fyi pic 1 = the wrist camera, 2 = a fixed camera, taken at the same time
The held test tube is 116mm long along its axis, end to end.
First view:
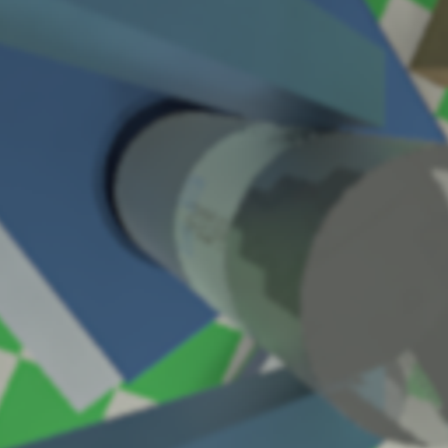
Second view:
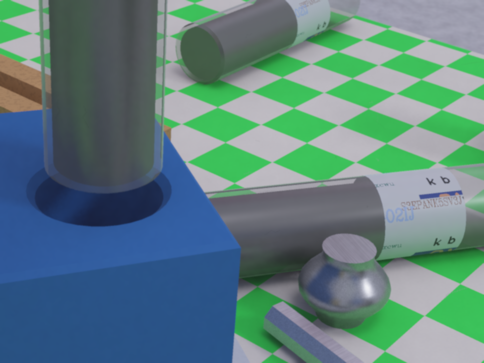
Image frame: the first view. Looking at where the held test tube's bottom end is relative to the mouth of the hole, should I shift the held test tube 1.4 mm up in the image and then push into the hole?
Yes. It's already straight, so go ahead.
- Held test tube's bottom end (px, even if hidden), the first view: (195, 190)
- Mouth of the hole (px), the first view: (190, 179)
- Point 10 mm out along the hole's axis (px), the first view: (201, 184)
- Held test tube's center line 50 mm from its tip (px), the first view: (264, 219)
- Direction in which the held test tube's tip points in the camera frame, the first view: [-0.44, -0.13, 0.89]
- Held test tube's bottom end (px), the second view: (103, 167)
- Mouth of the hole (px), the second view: (99, 188)
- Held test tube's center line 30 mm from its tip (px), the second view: (103, 52)
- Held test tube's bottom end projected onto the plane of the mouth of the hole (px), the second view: (104, 190)
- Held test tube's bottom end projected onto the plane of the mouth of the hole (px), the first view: (187, 187)
